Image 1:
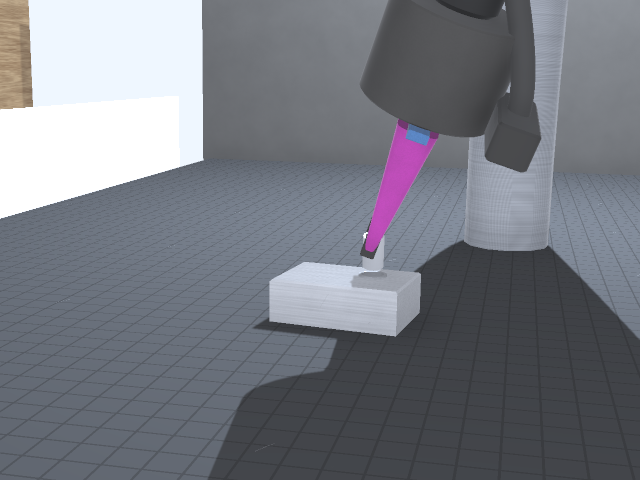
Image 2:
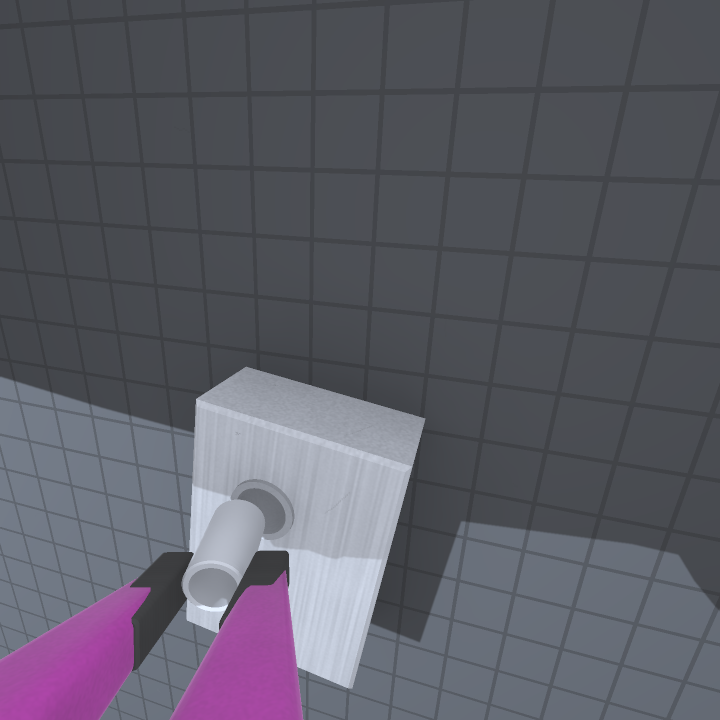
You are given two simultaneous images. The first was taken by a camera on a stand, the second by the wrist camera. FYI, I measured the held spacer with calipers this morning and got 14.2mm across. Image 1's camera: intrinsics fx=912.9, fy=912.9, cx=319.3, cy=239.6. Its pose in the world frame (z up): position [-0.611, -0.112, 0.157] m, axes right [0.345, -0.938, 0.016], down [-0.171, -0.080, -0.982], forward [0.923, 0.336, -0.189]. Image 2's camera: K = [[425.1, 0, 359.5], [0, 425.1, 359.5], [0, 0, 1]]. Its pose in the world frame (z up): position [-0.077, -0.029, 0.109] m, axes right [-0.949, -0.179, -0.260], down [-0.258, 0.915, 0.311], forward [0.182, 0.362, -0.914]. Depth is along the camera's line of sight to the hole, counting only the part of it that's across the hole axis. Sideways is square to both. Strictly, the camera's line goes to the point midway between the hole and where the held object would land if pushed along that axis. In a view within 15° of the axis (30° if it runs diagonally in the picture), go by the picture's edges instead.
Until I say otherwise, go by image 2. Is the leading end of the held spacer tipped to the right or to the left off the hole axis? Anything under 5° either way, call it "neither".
left

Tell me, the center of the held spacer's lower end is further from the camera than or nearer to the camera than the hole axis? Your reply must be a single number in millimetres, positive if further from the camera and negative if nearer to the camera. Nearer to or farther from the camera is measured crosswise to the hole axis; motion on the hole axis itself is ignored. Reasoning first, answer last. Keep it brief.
Image 2: leading end at (239, 521), hole at (260, 511)
Image 1: leading end at (372, 265), hole at (372, 274)
Let g be the gap along the axis, d the offset away from image 2's camera, and s the offset to the right in image 2
s ≈ -3.0 mm
In image 2 it looks 5.4 mm out along the axis: 0.73 g + 0.68 d + 0.01 s = 5.4
In image 1 it looks 5.6 mm out along the axis: 0.97 g + 0.15 d - 0.17 s = 5.6
Solving: g = 4.8 mm, d = 2.8 mm
Final answer: 2.8

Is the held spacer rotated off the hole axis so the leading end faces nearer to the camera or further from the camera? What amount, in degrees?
further, 11°
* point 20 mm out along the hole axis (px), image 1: (373, 244)
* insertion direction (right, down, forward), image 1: [-0.02, 0.98, 0.19]
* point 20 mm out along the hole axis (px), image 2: (220, 565)
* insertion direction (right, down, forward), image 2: [0.26, -0.31, 0.91]
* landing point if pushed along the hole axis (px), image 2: (247, 510)
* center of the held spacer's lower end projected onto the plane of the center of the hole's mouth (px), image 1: (372, 272)
